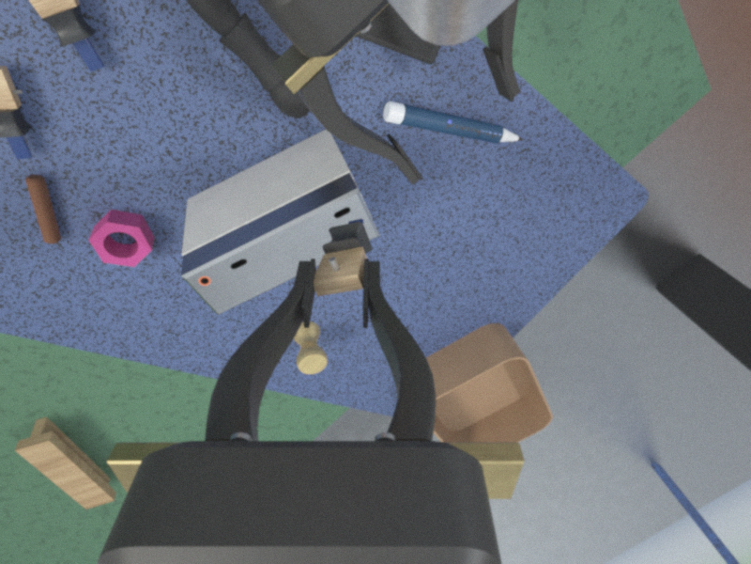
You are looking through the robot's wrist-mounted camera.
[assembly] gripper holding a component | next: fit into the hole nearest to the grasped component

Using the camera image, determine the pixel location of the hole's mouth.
[342, 212]
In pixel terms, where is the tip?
[356, 221]
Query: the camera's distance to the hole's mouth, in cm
25.0 cm
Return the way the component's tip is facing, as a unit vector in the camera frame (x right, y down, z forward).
[0.13, -0.63, 0.76]
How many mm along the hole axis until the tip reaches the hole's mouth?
26.6 mm
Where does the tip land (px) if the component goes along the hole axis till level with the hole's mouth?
[344, 196]
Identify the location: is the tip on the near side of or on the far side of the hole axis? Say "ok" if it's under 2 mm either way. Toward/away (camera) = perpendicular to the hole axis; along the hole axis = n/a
near side
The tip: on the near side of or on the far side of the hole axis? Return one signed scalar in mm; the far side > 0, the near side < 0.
-8.7
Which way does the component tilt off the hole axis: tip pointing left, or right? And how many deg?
21.5° right
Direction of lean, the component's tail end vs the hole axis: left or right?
left
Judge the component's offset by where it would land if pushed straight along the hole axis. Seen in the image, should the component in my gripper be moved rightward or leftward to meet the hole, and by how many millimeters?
Leftward, 4.7 mm
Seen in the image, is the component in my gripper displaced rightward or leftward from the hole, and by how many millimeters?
Rightward, 4.7 mm
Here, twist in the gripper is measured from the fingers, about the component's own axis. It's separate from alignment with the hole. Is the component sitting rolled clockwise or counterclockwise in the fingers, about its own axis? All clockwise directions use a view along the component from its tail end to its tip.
counterclockwise
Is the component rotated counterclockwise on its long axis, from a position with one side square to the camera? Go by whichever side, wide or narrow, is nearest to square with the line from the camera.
yes
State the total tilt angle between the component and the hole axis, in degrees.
22.4
